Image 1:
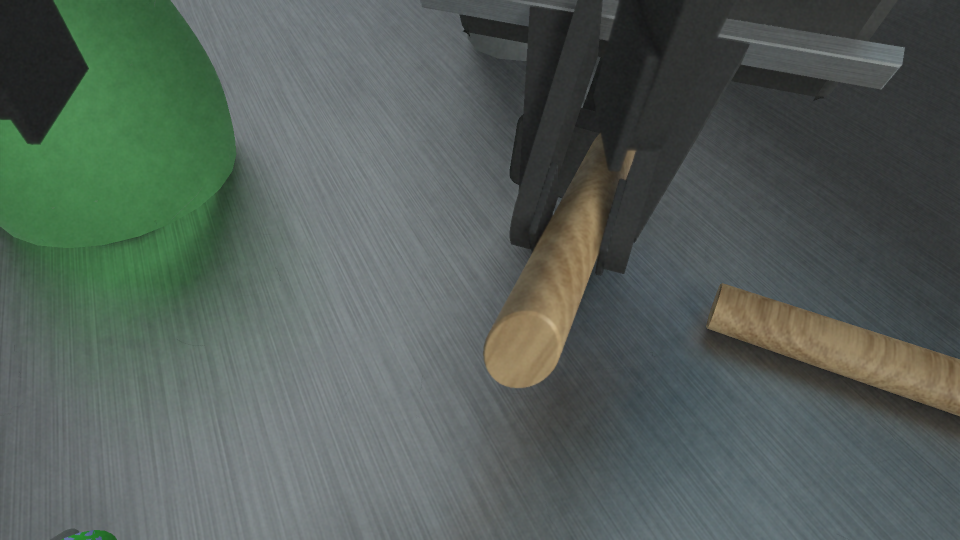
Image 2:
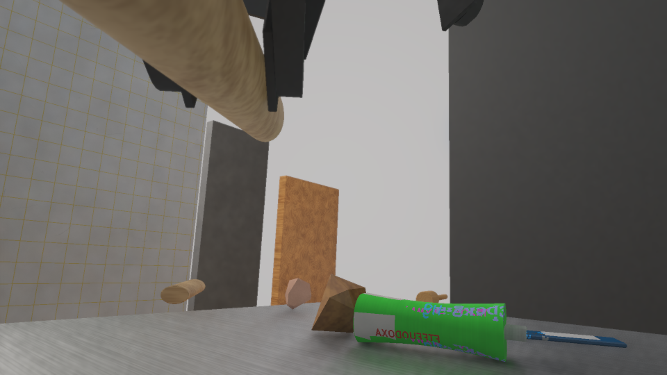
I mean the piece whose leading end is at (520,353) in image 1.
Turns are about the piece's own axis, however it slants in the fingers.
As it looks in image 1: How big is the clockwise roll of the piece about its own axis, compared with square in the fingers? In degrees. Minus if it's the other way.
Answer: 17

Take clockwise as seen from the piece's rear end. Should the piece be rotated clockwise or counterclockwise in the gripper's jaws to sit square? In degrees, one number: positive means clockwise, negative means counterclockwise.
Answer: 17

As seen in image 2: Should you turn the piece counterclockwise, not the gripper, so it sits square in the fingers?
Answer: No

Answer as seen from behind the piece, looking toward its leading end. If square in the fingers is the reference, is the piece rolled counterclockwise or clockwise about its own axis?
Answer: Counterclockwise
